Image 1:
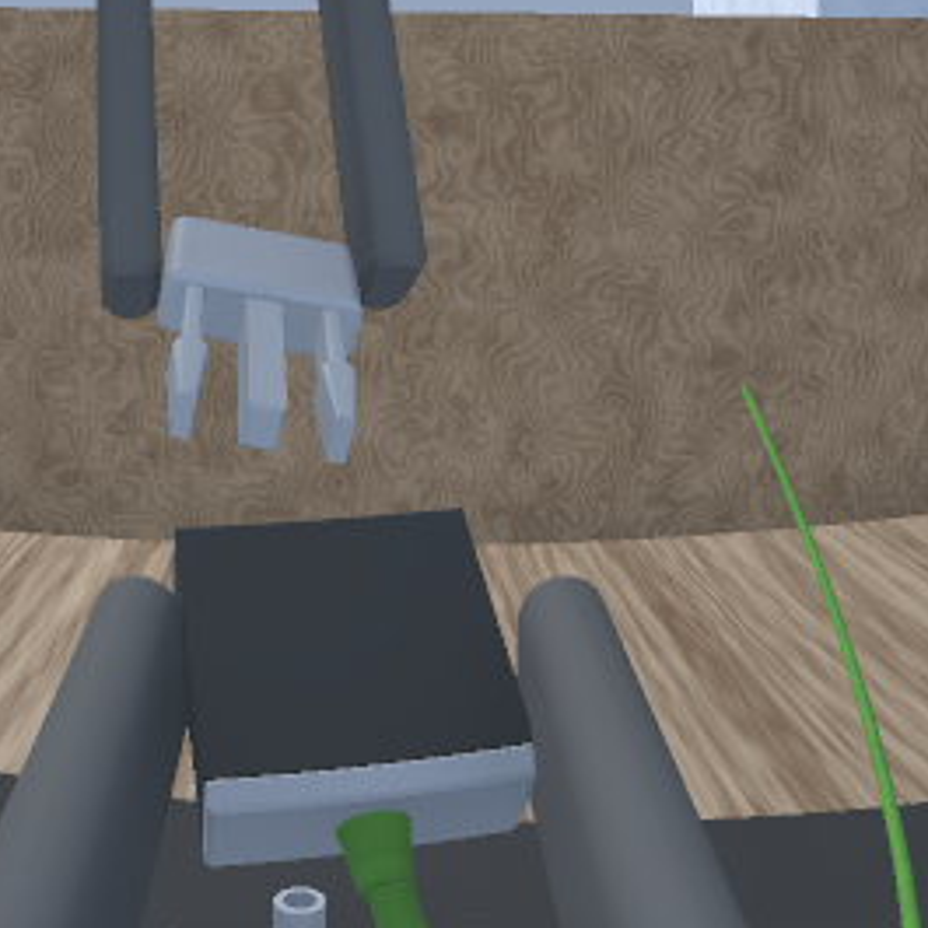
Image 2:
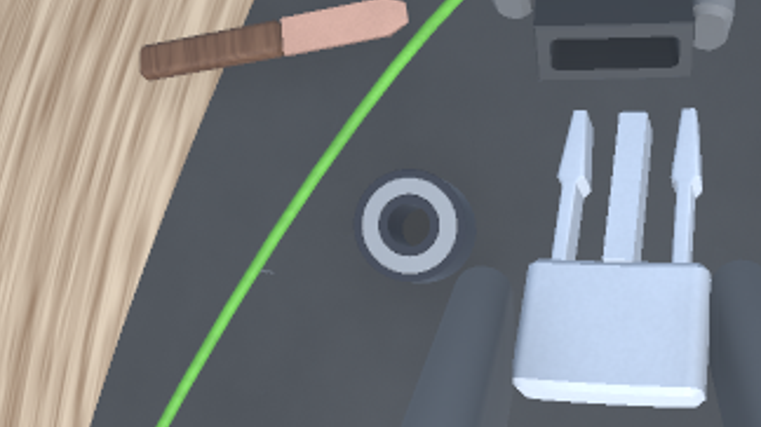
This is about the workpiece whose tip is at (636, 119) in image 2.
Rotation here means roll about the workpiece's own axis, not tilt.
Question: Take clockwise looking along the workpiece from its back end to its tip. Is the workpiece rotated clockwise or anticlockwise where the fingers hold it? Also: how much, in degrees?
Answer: anticlockwise, 10°
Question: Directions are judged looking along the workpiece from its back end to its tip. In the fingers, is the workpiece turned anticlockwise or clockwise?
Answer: anticlockwise
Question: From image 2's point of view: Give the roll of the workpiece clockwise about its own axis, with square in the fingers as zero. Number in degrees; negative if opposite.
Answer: -10
